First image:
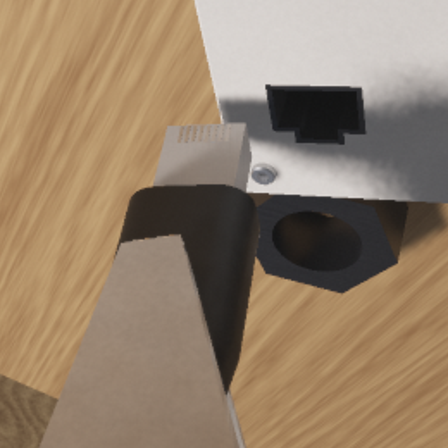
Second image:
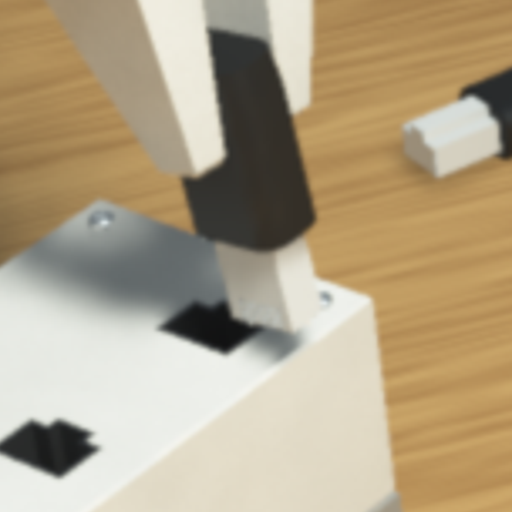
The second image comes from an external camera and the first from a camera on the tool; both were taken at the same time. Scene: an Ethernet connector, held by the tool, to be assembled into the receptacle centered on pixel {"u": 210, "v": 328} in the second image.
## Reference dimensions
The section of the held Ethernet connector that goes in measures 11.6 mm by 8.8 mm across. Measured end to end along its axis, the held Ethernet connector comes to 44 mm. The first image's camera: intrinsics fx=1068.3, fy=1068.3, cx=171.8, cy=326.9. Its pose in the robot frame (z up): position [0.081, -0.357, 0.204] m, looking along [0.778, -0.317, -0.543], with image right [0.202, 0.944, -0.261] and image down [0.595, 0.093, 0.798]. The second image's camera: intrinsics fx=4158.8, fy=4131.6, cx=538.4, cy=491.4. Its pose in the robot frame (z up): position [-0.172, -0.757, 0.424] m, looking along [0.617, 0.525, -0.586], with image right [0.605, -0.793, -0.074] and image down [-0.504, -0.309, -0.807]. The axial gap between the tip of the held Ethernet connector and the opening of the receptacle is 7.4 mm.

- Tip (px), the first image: (210, 140)
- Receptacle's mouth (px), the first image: (315, 109)
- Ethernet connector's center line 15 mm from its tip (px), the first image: (194, 214)
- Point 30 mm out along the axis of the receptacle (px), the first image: (273, 266)
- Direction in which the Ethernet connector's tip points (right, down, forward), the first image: [0.16, -0.79, 0.60]
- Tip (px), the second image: (278, 315)
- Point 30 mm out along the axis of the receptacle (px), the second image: (185, 155)
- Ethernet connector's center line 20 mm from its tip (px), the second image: (248, 196)
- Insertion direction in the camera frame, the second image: [0.07, 0.81, 0.59]
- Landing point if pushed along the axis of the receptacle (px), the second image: (283, 357)
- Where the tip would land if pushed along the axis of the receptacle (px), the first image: (222, 105)
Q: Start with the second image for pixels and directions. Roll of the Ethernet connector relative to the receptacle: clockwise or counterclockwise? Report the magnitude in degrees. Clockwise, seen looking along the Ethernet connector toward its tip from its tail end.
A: 0 degrees
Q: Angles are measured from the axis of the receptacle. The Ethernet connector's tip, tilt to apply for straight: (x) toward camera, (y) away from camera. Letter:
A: y
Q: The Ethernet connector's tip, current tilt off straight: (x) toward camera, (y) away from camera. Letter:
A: x
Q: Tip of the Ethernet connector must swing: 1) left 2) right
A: 1
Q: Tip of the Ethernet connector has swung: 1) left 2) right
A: 2
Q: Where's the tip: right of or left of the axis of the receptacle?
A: Right
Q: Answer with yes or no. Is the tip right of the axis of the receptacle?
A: Yes
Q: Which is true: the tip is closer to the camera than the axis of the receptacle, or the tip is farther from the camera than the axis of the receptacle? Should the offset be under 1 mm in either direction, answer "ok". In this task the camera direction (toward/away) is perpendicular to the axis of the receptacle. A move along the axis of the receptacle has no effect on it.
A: Closer
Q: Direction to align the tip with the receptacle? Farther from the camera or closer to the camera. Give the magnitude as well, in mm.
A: 10.3 mm farther
